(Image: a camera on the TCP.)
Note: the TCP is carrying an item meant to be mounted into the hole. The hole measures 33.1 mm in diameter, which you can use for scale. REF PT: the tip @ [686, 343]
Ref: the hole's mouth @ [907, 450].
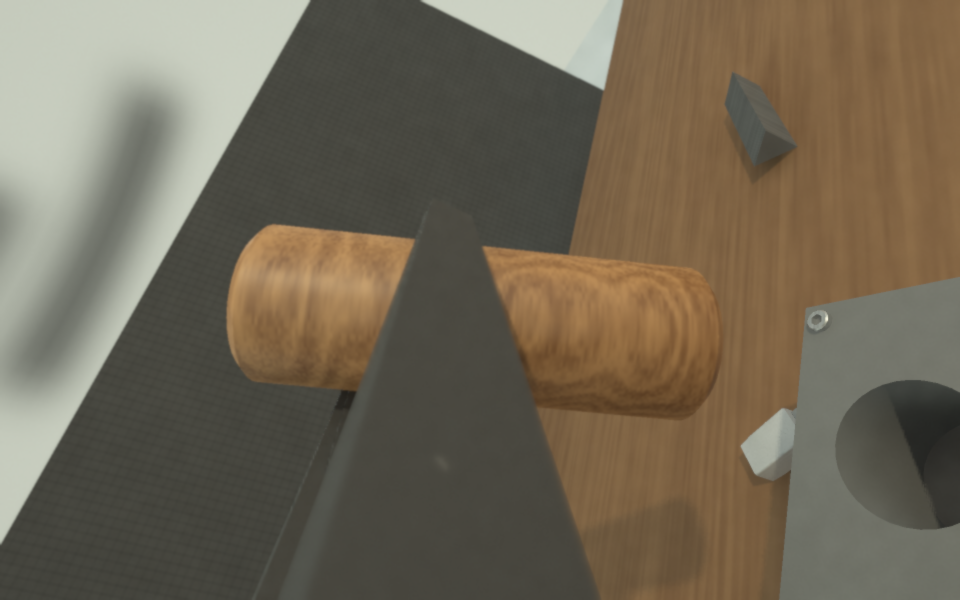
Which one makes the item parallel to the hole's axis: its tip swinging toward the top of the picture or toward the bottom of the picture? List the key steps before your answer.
Tip at [686, 343]
50 mm back along its center line: [450, 320]
If it were straight, that would be at [467, 260]
The difference has a component of 64.1 px toward the bottom of the picture
At about 5.02 px/mm, that's 64.1 / 5.02 = 12.8 mm
Its rear end leans asin(12.8 / 50) = 15° that way, so its tip points toward the top of the picture
So: Down
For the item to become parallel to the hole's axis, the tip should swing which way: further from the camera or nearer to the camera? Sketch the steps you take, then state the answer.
If it were straight, the item would be seen about 55° from end-on
It's seen about 64° from end-on
Its rear end leans 64 - 55 = 9° further from the camera, so its tip points nearer to the camera
So: Further
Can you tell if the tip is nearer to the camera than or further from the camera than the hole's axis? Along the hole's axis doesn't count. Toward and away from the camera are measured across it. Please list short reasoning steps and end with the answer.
Tip at [686, 343], hole at [907, 450]
Gap along the axis ≈ 58.5 mm
Pushed straight in, it lands at [893, 423]
Its miss has a component of 23.2 px further from the camera
Scale that way ≈ 4.81 px/mm
Offset = 23.2 / 4.81 = 4.8 mm
So: Further
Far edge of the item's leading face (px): [659, 333]
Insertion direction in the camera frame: [0.92, 0.34, 0.20]
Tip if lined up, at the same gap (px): [691, 370]
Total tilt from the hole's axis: 17°
